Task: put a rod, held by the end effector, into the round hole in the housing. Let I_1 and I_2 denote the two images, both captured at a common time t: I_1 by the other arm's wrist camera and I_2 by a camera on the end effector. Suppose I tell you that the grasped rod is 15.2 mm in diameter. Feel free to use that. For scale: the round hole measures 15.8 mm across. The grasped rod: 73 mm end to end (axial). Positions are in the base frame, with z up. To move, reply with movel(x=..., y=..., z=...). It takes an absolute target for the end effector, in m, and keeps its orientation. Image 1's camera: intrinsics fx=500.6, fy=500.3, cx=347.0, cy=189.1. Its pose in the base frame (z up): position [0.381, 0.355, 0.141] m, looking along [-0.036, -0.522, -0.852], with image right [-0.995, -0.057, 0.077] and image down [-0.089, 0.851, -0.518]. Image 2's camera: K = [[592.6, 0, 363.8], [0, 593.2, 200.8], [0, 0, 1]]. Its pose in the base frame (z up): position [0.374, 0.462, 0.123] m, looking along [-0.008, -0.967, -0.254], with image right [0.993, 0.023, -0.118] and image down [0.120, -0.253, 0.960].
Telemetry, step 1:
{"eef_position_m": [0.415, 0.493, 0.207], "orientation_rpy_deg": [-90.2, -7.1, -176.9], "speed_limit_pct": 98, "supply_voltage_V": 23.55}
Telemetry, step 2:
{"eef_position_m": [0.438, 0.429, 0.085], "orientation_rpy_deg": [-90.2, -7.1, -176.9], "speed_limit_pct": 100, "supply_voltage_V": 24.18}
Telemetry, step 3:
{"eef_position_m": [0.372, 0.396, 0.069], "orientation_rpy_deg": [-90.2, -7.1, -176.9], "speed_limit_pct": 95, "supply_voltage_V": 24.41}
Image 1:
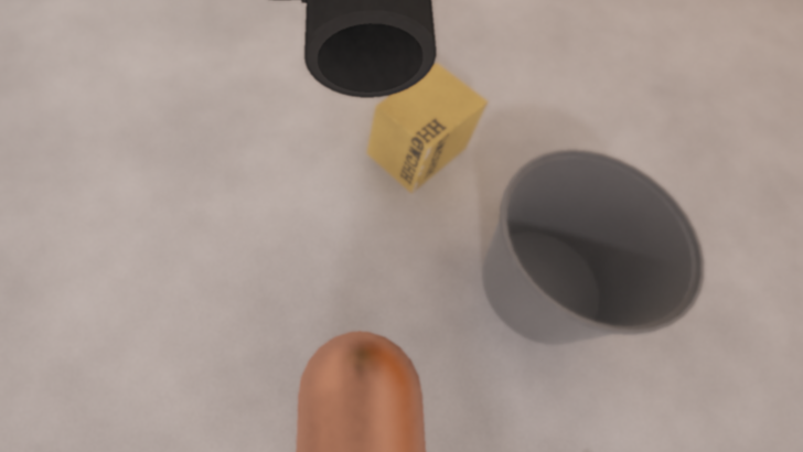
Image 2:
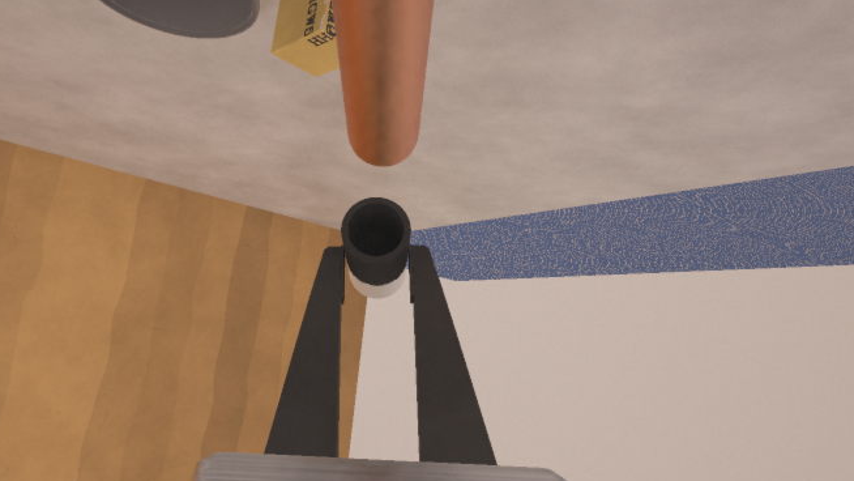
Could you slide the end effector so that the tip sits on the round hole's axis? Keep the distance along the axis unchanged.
movel(x=0.371, y=0.397, z=0.075)
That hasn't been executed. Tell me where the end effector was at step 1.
[0.415, 0.493, 0.207]
